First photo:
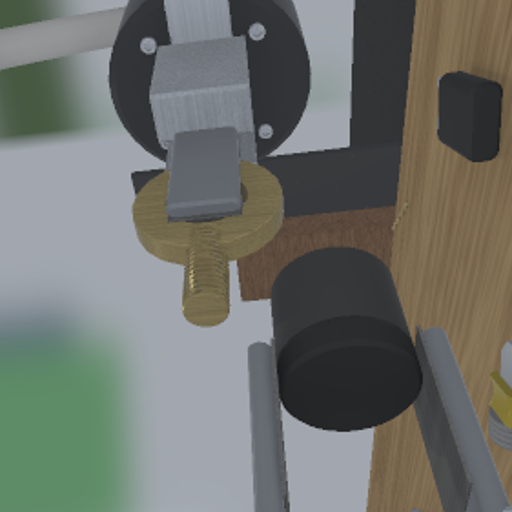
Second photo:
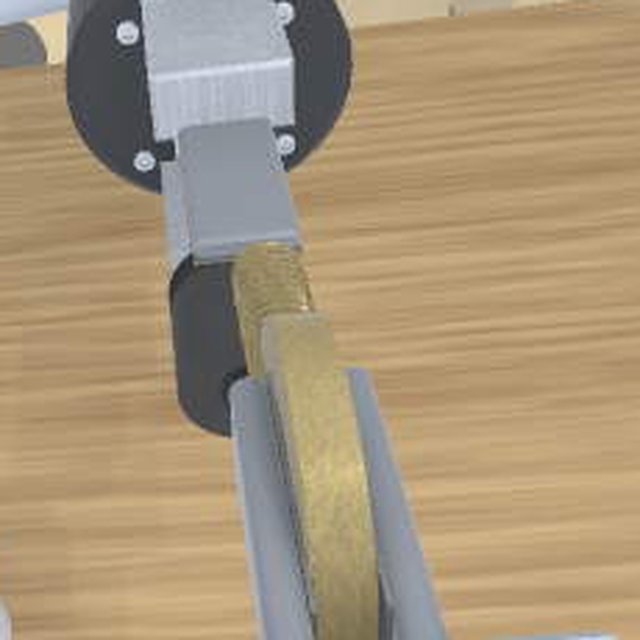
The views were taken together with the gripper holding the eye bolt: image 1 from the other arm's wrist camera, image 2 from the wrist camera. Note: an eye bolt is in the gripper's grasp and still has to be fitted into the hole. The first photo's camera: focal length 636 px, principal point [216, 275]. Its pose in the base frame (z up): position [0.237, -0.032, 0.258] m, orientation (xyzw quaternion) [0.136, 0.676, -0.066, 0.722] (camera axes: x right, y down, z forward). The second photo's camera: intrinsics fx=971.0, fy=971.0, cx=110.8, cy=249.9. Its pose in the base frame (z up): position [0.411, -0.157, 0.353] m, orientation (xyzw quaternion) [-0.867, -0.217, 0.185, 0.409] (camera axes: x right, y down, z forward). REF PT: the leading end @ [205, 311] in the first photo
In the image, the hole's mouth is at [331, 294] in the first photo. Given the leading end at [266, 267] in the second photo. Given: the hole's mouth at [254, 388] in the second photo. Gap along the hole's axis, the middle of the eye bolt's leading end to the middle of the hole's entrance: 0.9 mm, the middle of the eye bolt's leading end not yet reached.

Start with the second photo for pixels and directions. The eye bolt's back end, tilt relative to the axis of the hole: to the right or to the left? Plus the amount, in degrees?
0°

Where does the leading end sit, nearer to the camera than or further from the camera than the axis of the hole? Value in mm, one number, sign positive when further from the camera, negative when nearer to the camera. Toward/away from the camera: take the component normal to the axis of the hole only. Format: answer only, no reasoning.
-24.9

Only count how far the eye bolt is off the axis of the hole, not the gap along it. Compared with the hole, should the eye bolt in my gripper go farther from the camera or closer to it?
It should go farther from the camera.

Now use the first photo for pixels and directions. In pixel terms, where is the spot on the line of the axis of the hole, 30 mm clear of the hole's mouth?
[314, 206]

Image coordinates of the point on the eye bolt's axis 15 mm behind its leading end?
[206, 264]

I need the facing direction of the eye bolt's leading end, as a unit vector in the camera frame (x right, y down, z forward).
[0.00, 0.66, -0.75]

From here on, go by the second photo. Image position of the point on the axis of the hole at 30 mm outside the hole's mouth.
[284, 557]

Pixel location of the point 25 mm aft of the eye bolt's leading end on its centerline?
[295, 403]

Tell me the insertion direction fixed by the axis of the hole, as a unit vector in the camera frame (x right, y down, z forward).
[-0.01, -0.63, 0.78]

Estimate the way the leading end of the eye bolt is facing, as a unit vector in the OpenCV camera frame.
[-0.01, -0.63, 0.78]

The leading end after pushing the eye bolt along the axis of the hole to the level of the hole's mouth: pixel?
[265, 263]

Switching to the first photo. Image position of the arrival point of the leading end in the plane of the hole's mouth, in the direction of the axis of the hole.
[205, 314]
